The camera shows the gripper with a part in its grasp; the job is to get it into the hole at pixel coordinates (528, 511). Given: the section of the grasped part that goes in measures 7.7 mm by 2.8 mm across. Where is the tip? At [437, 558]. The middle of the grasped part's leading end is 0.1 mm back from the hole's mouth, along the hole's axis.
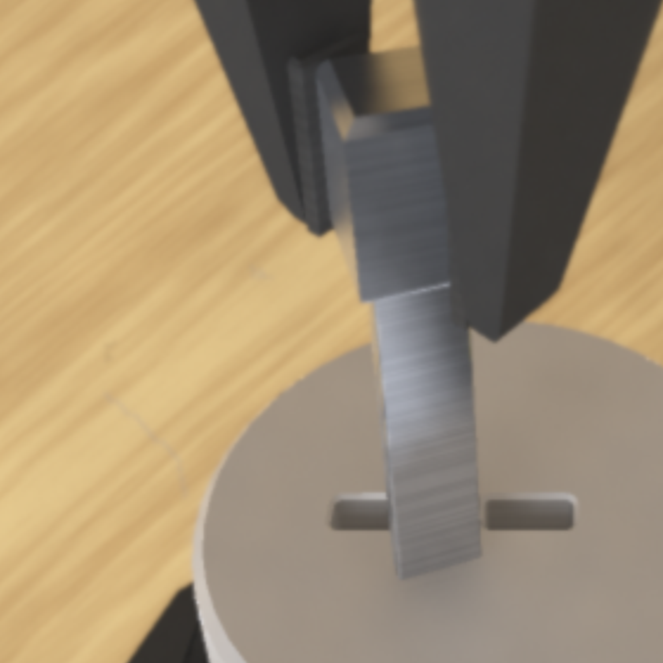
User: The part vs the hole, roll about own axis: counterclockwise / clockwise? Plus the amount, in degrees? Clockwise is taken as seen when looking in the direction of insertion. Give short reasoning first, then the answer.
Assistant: Across its tip, its midline runs from [395, 570] to [478, 547]
Matched to the hole, that would run from [394, 558] to [480, 558]
So it's rolled about 20° counterclockwise
Answer: 20 deg counterclockwise

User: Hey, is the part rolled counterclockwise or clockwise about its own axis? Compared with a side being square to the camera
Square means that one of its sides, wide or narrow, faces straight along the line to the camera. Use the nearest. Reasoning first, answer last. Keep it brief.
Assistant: Across its tip, its midline runs from [395, 570] to [478, 547]
Square to the camera, that would run from [394, 563] to [480, 554]
So it's rolled about 12° counterclockwise
Answer: Counterclockwise

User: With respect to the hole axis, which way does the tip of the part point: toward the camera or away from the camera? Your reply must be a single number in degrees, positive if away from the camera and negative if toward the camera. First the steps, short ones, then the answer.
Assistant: If it were straight, the part would be seen about 40° from end-on
It's seen about 40° from end-on
Its back end leans 40 - 40 = 0°
Answer: 0

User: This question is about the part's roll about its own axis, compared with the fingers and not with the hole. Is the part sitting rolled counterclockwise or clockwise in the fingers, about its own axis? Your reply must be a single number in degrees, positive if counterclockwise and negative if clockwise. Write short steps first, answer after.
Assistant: Across its tip, its midline runs from [395, 570] to [478, 547]
Square in the fingers, that would run from [406, 586] to [466, 532]
So it's rolled about 30° clockwise
Answer: -30

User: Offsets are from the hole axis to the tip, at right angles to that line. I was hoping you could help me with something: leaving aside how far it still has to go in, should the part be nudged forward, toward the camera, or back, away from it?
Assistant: back

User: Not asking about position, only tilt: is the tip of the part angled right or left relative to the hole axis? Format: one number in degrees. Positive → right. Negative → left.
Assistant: 0

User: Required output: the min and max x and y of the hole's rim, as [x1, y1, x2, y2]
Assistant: [481, 496, 574, 527]

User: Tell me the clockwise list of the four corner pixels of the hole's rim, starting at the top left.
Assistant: [483, 496], [573, 496], [574, 527], [481, 527]

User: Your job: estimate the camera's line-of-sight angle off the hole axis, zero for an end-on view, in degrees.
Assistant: 42

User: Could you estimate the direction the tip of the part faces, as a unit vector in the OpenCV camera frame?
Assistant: [0.00, 0.86, 0.51]

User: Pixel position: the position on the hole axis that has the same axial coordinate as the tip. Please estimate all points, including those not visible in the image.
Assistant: [528, 510]

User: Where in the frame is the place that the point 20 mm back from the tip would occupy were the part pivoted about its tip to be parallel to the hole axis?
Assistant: [425, 392]

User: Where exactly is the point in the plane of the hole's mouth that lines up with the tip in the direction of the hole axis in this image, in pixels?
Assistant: [437, 560]
